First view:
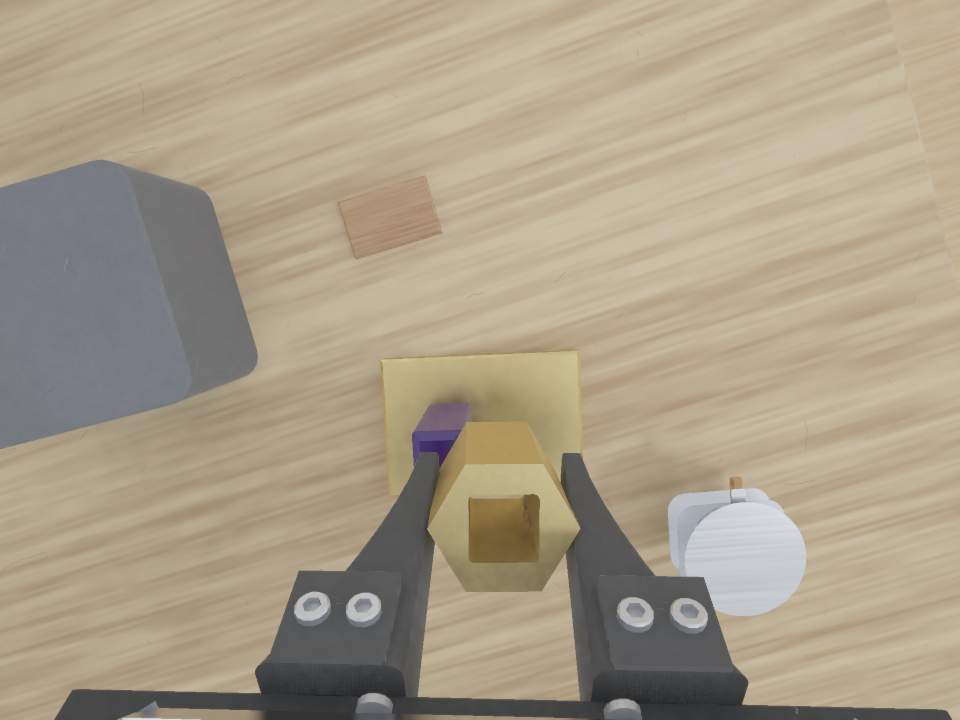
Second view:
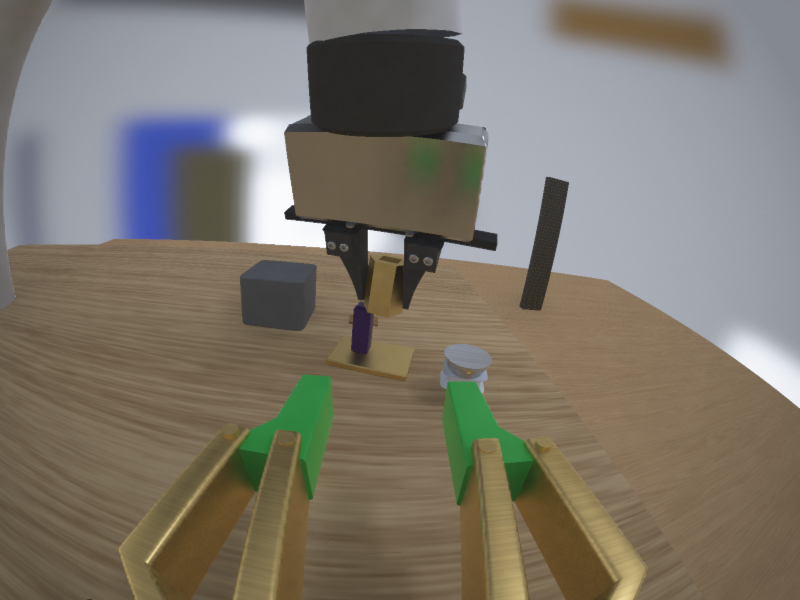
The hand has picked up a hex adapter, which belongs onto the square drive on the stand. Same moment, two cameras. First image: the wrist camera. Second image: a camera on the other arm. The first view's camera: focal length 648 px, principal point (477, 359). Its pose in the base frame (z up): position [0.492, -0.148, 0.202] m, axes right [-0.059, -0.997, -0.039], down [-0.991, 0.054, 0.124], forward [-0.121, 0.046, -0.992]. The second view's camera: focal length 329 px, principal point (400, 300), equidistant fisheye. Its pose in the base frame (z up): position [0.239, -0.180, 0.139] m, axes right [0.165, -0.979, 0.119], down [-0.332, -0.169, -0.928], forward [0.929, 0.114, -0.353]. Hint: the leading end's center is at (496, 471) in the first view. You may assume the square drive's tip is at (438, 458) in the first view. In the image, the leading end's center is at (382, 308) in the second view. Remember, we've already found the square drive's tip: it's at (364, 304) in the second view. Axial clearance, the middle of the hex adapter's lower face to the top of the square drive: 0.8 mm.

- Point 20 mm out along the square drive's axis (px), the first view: (428, 484)
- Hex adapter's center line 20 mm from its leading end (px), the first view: (500, 500)
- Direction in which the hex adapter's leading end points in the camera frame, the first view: [-0.01, -0.12, 0.99]
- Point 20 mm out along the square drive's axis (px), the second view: (367, 277)
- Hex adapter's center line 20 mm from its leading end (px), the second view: (386, 281)
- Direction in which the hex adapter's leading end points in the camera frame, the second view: [-0.17, 0.92, 0.36]
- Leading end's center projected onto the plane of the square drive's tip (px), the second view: (382, 309)
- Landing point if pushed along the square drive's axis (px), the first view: (496, 470)
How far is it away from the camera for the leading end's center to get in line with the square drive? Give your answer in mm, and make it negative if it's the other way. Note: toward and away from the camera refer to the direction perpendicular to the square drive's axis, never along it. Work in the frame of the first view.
-0.3
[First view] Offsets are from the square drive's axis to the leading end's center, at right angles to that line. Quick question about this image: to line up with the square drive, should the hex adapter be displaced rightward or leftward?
It should be displaced leftward.
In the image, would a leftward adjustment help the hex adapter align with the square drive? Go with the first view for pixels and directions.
Yes
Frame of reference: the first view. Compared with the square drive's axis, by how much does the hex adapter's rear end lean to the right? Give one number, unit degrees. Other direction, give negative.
3
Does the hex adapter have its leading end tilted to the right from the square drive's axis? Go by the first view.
No
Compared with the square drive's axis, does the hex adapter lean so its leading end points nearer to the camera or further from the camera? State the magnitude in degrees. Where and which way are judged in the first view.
Further, 1°
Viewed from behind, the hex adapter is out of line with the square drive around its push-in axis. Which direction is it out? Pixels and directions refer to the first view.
Clockwise
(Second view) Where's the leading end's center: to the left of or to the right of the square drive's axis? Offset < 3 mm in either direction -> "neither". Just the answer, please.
Right
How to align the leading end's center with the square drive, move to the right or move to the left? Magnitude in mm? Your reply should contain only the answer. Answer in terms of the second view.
Left, 12.7 mm
